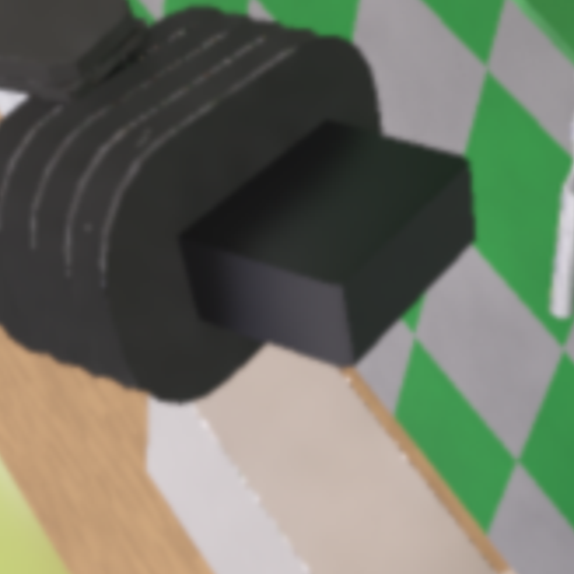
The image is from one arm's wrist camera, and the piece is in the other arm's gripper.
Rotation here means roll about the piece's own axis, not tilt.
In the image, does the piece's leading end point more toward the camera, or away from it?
Toward

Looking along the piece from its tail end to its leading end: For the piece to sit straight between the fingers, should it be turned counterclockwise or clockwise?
Clockwise
